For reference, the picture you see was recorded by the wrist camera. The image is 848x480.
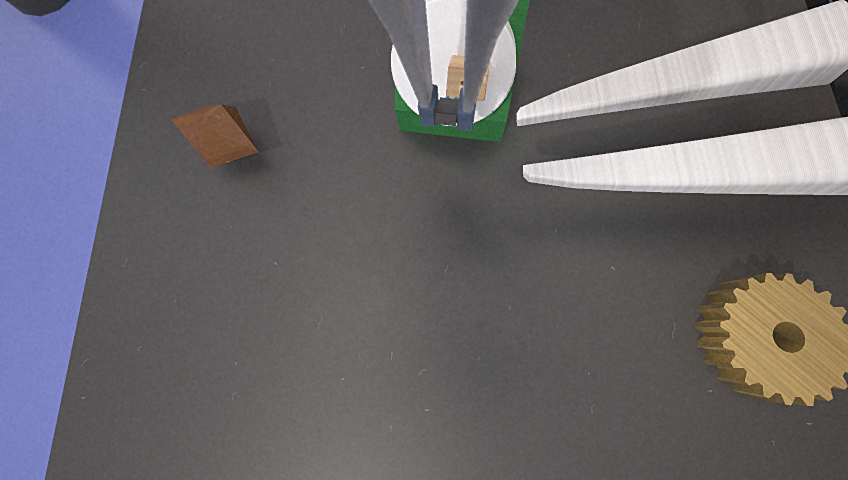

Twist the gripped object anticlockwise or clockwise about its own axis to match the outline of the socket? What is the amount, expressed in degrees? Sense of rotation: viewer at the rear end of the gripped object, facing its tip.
0.0 degrees

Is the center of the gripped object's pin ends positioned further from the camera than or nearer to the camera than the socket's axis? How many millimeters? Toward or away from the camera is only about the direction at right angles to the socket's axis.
1.4 mm further

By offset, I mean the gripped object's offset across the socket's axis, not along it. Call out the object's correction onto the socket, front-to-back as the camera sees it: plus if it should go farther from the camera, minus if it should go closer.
-1.4 mm

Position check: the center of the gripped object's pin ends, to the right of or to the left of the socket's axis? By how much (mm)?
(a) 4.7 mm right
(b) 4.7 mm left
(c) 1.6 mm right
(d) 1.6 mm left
b

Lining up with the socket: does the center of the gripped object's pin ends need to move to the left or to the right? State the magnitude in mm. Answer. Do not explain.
4.7 mm right

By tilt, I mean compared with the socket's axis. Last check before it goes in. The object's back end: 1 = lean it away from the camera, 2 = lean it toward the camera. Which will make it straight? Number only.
1

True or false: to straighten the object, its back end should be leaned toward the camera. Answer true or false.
false
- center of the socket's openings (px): x=466, y=83
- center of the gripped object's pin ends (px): x=451, y=98
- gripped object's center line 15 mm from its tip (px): x=447, y=111
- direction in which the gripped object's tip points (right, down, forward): [0.15, -0.61, 0.77]
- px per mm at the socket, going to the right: 2.4
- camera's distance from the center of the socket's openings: 18.6 cm
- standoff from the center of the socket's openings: 14.4 mm
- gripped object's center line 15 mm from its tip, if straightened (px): x=447, y=114
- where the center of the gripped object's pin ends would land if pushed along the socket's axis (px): x=455, y=84
